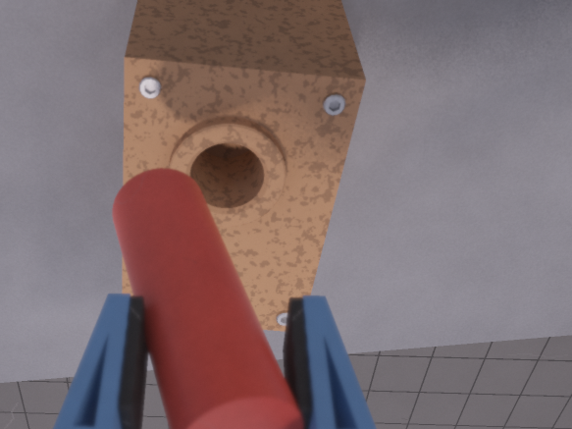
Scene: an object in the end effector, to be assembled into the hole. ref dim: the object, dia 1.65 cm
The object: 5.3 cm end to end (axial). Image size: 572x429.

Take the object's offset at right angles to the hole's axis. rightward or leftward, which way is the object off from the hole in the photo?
leftward
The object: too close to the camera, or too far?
Too close
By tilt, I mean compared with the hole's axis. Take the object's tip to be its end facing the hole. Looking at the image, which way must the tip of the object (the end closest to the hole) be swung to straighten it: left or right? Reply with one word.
right
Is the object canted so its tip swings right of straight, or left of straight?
Left
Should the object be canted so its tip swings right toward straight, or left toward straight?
Right
